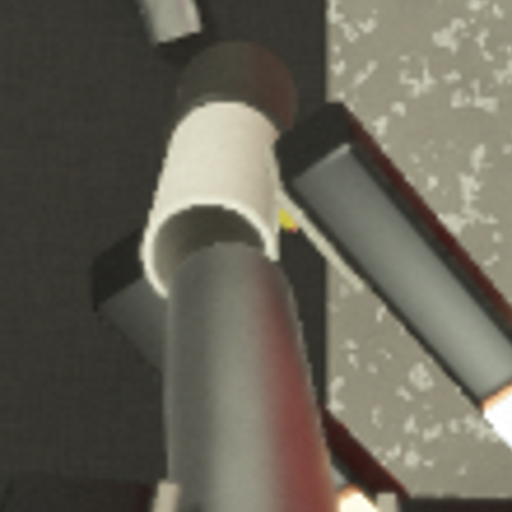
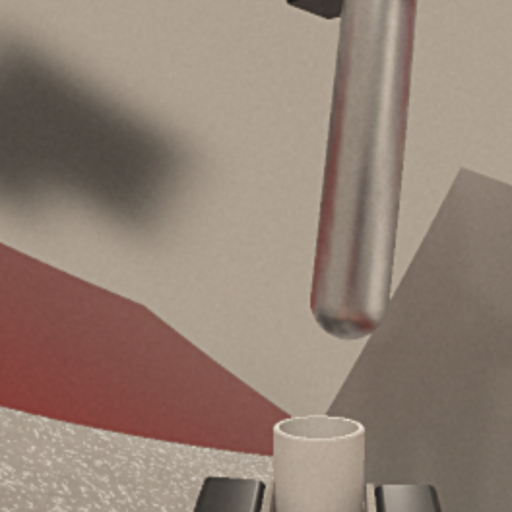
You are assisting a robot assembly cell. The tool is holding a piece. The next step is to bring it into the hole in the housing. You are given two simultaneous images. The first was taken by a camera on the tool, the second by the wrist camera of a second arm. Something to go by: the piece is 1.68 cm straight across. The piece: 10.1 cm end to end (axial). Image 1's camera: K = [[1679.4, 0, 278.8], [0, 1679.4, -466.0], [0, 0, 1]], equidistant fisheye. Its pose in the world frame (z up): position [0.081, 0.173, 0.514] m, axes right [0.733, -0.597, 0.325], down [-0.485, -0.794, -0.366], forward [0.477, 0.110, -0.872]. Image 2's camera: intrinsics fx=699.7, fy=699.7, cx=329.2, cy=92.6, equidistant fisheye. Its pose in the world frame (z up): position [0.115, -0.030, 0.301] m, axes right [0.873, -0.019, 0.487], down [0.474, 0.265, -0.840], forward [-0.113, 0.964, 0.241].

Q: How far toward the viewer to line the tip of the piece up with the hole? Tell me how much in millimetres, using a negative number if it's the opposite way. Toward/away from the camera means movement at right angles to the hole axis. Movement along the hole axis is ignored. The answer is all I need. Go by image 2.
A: 1
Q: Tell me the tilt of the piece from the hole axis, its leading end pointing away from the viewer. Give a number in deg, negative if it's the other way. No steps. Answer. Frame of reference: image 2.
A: 1
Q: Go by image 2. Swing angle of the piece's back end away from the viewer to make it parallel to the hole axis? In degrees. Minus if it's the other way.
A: 1
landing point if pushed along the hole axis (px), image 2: (344, 425)
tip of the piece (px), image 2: (345, 338)
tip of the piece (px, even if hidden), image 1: (226, 283)
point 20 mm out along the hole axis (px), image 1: (199, 312)
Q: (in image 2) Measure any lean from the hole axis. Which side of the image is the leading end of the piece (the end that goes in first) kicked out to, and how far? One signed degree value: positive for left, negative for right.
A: 6°
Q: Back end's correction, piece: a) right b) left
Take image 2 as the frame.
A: b
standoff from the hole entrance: 20 mm
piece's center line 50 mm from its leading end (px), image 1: (246, 451)
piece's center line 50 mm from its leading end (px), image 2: (369, 107)
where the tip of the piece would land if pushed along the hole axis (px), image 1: (234, 230)
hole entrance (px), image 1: (208, 256)
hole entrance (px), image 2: (318, 427)
